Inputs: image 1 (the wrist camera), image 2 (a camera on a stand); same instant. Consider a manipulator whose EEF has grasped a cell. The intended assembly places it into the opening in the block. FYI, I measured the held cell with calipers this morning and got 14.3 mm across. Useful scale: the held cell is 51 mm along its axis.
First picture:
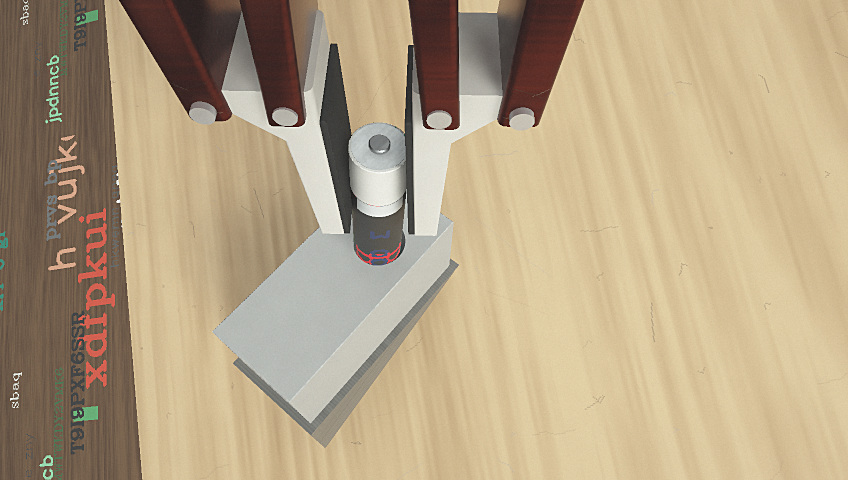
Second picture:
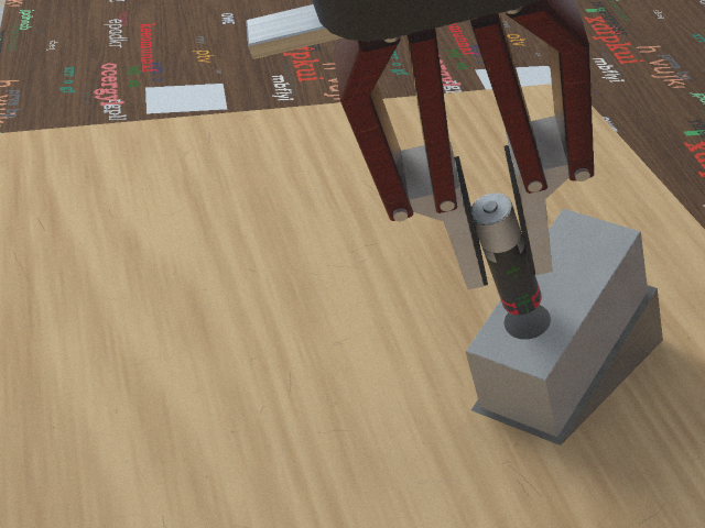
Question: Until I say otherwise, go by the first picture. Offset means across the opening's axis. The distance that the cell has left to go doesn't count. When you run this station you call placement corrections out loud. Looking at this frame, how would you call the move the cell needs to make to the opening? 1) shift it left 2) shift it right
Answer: 2
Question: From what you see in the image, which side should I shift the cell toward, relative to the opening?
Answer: The right
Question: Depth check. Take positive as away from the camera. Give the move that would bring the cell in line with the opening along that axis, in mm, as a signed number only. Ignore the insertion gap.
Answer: +4.5
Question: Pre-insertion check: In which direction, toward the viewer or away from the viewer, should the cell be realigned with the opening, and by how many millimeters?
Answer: Away from the viewer, 4.5 mm
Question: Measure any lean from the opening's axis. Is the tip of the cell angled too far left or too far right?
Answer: Too far left
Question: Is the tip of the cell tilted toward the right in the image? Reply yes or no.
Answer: no
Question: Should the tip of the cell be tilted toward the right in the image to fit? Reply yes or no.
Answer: yes
